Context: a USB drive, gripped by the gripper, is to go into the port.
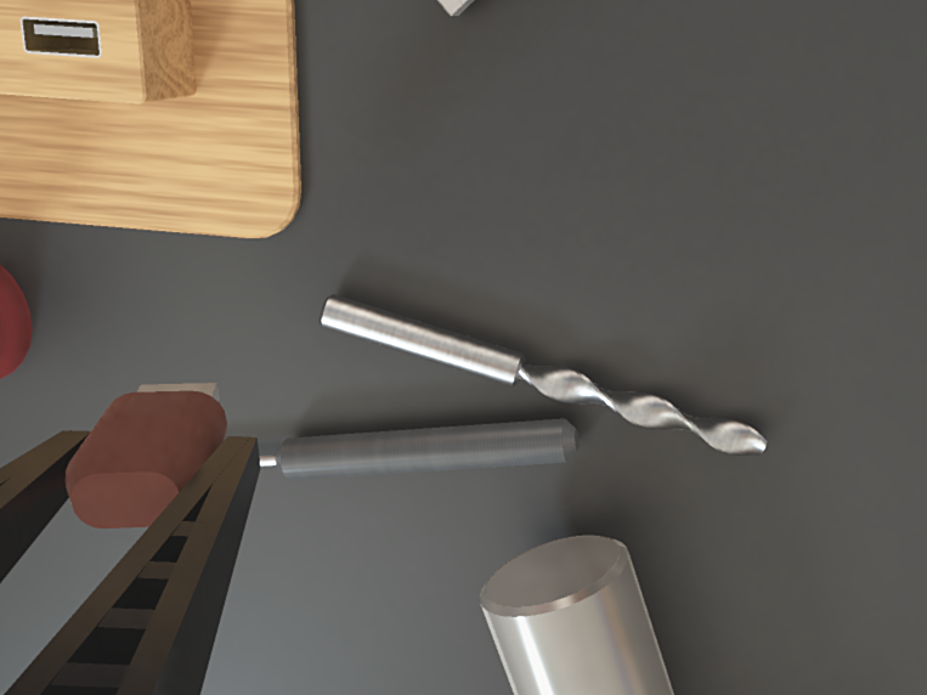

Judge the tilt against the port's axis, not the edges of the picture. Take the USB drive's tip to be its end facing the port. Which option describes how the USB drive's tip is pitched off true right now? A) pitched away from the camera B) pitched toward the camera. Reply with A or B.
A
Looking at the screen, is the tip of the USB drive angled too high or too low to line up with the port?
Too high
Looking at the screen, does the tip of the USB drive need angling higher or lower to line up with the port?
Lower
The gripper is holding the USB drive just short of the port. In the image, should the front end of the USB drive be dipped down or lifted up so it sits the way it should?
down
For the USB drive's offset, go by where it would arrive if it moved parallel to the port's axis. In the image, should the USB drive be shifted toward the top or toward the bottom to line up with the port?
Toward the top
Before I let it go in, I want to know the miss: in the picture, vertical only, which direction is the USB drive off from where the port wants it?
Down
